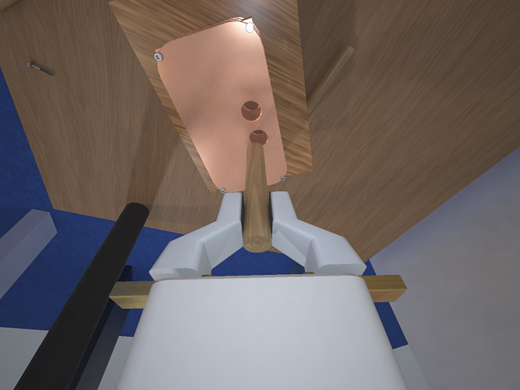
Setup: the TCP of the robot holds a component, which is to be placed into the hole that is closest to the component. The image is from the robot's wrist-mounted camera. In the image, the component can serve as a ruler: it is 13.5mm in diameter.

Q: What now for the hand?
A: Move the component 3 mm right and 6 mm toward the camera. Then push it straight in.

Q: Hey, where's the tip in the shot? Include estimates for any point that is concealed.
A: (255, 150)

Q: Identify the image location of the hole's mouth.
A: (258, 139)

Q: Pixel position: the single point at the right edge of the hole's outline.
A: (267, 138)

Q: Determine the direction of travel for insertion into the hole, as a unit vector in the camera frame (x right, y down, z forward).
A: [-0.02, -0.66, 0.75]

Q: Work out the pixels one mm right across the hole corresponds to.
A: 1.3

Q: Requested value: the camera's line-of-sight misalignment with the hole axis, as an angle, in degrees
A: 28

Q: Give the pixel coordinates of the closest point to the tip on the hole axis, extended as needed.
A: (258, 142)

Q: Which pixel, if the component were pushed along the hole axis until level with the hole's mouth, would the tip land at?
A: (255, 146)
